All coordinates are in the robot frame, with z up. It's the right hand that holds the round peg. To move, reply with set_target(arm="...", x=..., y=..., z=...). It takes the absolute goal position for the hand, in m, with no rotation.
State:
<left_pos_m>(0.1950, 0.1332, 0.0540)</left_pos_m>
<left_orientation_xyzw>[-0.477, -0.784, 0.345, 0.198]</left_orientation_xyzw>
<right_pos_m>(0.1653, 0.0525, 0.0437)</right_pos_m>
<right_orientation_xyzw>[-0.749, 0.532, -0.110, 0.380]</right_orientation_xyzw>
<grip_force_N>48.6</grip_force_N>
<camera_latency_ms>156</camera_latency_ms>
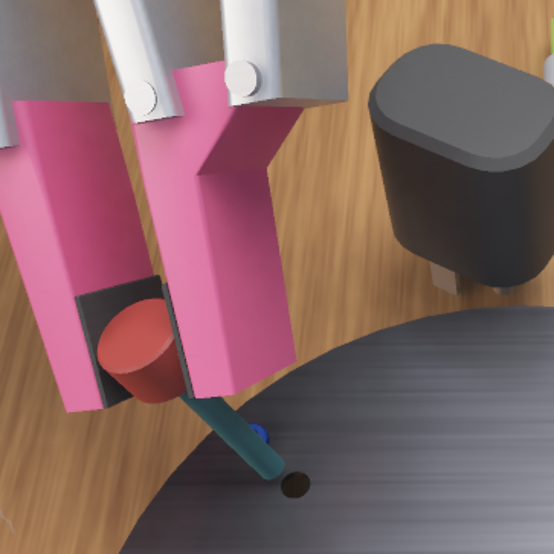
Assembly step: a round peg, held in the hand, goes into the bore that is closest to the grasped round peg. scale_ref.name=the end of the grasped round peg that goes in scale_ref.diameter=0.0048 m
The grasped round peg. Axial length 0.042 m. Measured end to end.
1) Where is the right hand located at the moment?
(0.1653, 0.0525, 0.0437)
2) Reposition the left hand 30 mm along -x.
set_target(arm="left", x=0.1650, y=0.1332, z=0.0540)
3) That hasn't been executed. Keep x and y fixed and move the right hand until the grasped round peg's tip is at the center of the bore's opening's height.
set_target(arm="right", x=0.1653, y=0.0525, z=0.0409)
